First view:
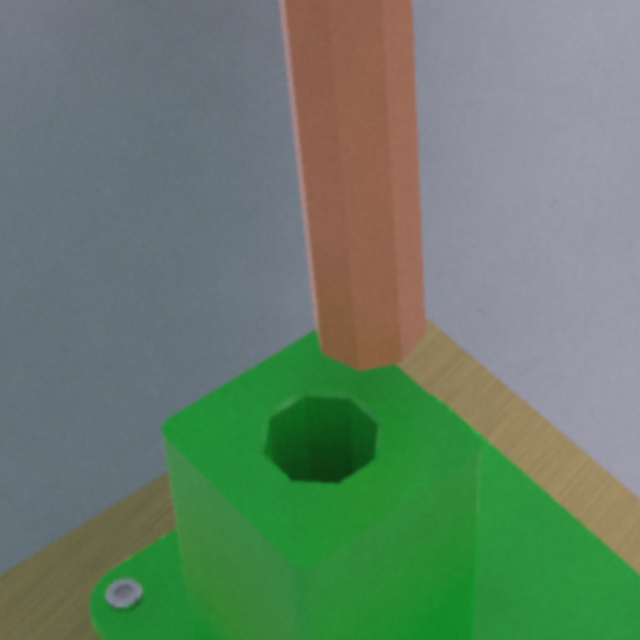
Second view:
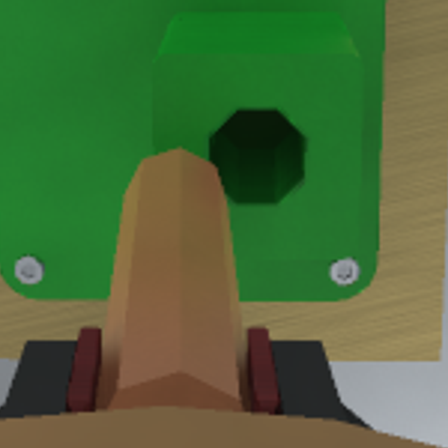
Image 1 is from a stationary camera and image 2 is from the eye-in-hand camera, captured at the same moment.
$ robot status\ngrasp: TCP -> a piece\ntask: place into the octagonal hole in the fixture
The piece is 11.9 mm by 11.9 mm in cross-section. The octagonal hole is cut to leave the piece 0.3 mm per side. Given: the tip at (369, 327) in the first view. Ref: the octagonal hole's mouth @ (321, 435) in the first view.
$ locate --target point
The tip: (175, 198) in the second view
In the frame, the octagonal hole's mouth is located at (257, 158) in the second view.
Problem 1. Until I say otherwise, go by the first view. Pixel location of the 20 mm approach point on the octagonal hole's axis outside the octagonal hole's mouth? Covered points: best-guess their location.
(314, 314)
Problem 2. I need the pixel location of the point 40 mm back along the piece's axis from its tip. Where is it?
(349, 54)
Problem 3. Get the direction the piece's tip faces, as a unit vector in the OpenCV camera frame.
[0.01, 0.68, 0.73]
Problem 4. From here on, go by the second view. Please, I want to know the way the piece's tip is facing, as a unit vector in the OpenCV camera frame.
[0.00, -0.31, 0.95]
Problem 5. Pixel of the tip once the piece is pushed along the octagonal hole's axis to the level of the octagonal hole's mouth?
(178, 185)
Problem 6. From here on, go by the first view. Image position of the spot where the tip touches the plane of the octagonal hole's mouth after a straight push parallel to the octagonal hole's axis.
(370, 374)
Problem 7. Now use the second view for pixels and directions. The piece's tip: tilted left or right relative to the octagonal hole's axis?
left
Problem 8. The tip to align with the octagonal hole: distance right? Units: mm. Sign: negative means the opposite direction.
10.2
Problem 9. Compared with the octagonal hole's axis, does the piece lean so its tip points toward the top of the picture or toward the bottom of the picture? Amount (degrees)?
up, 0.1 deg
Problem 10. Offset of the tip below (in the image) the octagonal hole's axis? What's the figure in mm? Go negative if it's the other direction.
3.6
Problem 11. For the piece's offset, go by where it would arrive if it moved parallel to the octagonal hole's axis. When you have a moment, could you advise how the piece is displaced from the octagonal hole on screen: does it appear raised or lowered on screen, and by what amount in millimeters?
Lowered, 3.6 mm
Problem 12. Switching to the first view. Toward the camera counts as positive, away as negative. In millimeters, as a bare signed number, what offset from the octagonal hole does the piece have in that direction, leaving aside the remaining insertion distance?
-9.0
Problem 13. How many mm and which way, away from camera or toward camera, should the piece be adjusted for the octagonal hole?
9.0 mm toward the camera.
